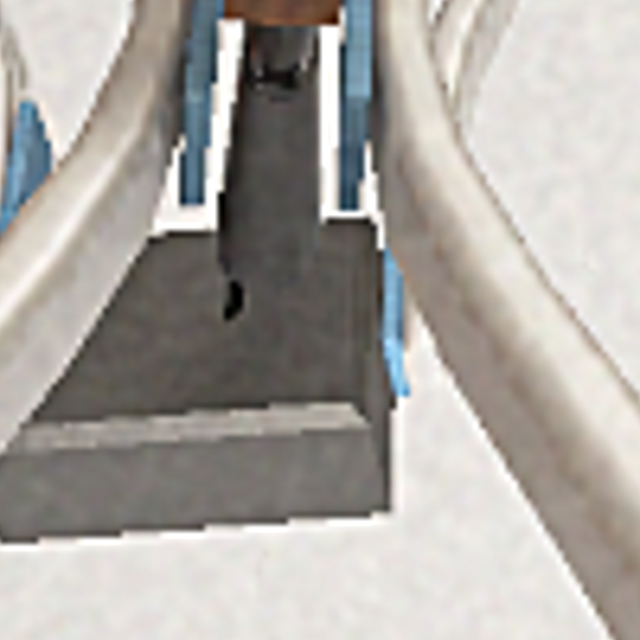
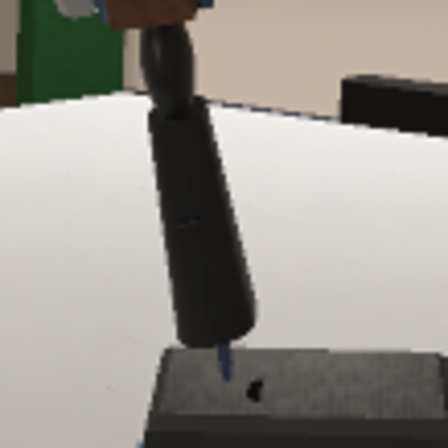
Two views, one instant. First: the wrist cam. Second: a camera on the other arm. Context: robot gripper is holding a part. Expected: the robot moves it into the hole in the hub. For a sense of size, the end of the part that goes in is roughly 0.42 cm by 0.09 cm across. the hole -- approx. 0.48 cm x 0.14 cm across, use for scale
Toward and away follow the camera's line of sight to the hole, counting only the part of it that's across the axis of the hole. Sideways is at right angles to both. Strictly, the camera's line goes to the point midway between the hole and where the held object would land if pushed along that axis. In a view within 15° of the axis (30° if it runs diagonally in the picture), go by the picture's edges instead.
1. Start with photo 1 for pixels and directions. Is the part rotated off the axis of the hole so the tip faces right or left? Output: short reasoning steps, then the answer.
Tip at (266, 261)
30 mm back along its center line: (281, 31)
If it were straight, that would be at (196, 37)
The difference has a component of 82.5 px right
At about 15.0 px/mm, that's 82.5 / 15.0 = 5.5 mm
Its back end leans asin(5.5 / 30) = 11° that way, so its tip points left
So: left
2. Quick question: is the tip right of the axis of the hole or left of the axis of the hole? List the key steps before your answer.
Tip at (266, 261), hole at (235, 291)
Gap along the axis ≈ 2.5 mm
Pushed straight in, it lands at (271, 277)
Its miss has a component of 38.2 px right
Scale that way ≈ 13.53 px/mm
Offset = 38.2 / 13.53 = 2.8 mm
So: right
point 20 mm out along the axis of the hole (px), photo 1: (188, 150)
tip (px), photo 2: (227, 372)
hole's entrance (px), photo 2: (254, 391)
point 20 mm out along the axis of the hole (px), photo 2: (260, 206)
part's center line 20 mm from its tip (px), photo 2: (192, 187)
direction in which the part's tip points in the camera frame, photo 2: [0.12, 0.94, 0.31]
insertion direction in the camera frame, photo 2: [-0.07, 0.95, 0.29]
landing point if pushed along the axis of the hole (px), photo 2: (227, 394)
